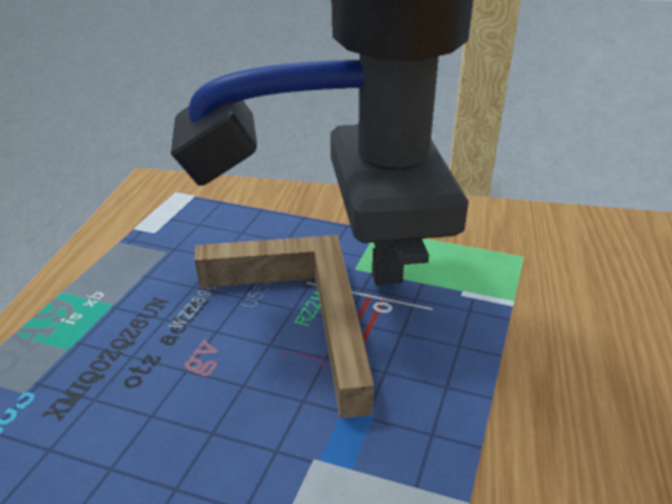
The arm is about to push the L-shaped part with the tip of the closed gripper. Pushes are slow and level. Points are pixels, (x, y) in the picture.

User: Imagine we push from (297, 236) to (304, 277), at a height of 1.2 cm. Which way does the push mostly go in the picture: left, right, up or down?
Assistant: down

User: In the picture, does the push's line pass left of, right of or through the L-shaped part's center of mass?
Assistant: Through it

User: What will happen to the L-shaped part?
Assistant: It slides along with almost no turn.
